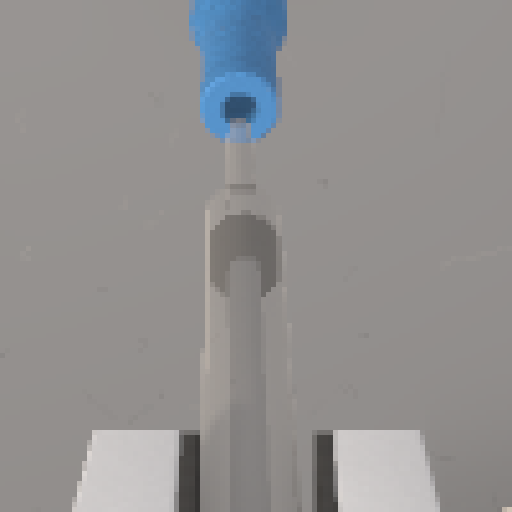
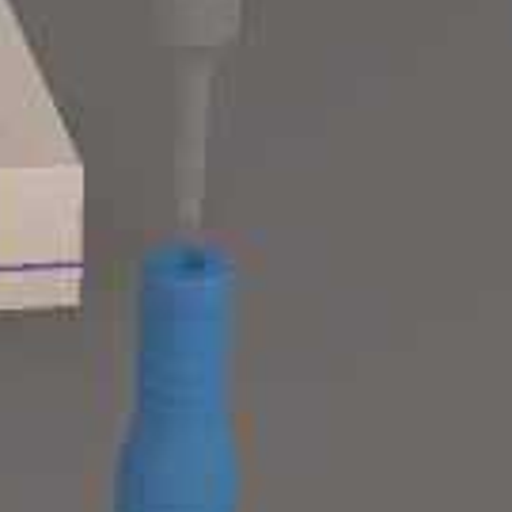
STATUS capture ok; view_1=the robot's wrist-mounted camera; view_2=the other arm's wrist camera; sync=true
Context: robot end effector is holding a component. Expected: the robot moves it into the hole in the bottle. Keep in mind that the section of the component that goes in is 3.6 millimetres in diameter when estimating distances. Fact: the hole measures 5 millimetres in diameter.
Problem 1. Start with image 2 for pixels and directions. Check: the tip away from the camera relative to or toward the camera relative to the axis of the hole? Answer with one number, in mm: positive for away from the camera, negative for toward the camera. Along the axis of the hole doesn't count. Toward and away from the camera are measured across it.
-1

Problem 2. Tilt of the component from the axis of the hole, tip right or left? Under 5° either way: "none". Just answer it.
none
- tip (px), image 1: x=240, y=126
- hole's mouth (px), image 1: x=240, y=109
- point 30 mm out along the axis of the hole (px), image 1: x=241, y=223
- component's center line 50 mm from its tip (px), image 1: x=246, y=349
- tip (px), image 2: x=188, y=216
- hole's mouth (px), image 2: x=186, y=261
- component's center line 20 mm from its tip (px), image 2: x=195, y=57
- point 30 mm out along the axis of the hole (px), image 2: x=198, y=24
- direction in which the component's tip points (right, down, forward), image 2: [-0.03, 0.90, 0.44]
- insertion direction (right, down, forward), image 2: [-0.04, 0.90, 0.44]
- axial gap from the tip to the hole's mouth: 6 mm
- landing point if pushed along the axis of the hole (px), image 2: x=185, y=263
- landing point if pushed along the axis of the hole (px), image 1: x=239, y=105
